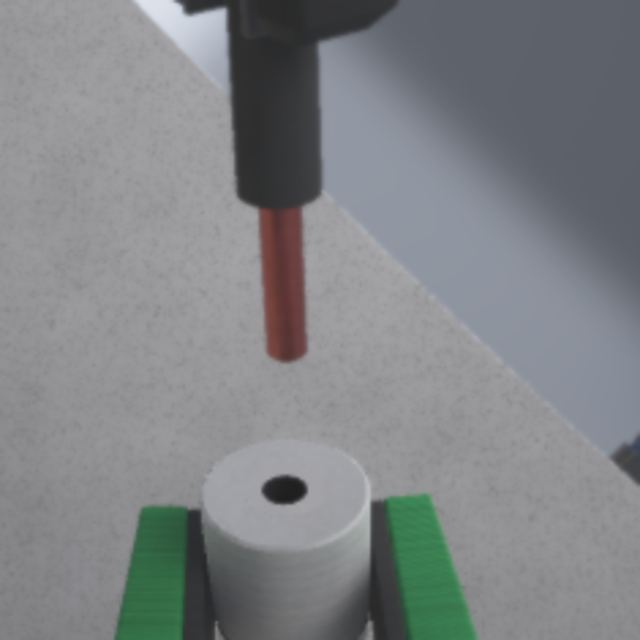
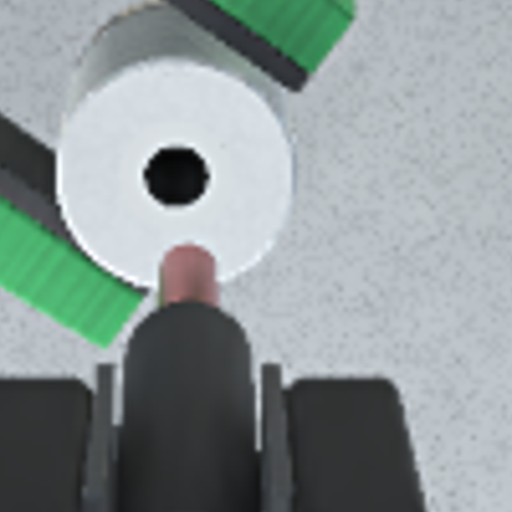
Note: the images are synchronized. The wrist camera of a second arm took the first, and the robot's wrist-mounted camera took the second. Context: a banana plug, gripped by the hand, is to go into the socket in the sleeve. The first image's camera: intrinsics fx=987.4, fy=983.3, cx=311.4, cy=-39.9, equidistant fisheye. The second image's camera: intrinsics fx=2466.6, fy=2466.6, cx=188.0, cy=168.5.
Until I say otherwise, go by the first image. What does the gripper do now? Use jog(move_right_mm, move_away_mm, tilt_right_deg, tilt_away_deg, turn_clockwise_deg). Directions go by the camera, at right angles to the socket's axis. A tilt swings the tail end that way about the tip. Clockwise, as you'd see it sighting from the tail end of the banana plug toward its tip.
jog(-1.0, -1.8, 0, 0, 0)
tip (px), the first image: (287, 354)
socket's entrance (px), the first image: (284, 490)
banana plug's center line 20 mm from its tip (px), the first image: (278, 170)
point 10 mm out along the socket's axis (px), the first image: (280, 418)
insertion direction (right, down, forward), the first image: [0.03, 0.98, 0.22]
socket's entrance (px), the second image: (176, 176)
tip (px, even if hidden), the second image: (188, 269)
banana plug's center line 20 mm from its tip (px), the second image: (188, 373)
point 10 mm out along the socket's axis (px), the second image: (175, 215)
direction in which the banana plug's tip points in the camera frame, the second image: [0.00, -0.26, 0.96]
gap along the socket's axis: 17 mm
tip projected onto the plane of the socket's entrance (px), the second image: (188, 200)
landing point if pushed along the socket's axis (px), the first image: (293, 478)

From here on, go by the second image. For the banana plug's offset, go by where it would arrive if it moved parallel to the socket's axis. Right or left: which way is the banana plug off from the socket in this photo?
It's off to the right.

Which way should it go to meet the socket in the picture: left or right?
Left
